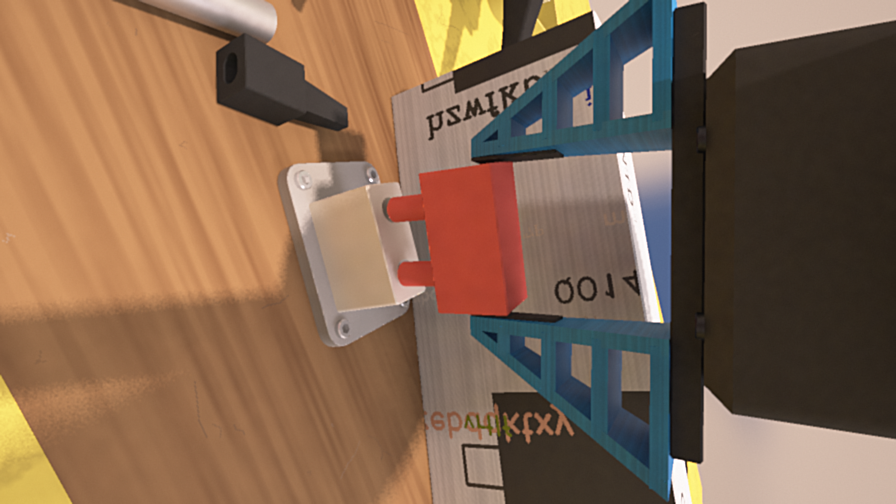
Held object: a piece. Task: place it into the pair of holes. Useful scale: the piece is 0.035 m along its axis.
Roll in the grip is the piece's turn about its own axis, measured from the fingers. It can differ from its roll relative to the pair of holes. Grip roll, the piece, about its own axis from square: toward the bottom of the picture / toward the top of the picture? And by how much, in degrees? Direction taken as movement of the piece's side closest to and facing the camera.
12° down
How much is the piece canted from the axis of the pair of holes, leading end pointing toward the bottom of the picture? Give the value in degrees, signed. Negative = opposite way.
-8
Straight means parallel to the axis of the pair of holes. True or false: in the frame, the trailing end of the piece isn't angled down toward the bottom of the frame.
False
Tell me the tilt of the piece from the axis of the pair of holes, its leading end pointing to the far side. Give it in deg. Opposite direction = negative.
0
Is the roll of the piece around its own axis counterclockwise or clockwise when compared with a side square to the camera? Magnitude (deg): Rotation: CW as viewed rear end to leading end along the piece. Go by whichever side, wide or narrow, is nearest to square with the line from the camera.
9° counterclockwise
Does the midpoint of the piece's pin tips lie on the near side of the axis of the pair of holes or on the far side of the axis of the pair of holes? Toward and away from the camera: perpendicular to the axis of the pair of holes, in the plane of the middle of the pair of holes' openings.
near side
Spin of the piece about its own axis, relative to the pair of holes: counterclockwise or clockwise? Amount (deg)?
1° counterclockwise
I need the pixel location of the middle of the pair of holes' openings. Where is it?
(398, 240)
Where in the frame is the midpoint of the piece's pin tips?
(398, 242)
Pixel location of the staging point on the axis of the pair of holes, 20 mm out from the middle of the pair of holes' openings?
(454, 228)
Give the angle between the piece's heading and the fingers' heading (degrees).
2
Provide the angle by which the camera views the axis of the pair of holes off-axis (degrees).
54
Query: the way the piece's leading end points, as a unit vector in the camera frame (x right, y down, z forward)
[-0.87, 0.04, 0.50]
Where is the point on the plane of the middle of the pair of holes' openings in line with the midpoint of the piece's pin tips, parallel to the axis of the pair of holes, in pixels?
(393, 243)
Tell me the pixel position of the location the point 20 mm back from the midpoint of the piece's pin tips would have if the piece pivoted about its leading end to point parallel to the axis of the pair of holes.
(456, 229)
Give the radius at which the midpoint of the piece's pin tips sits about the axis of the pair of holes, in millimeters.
2.6
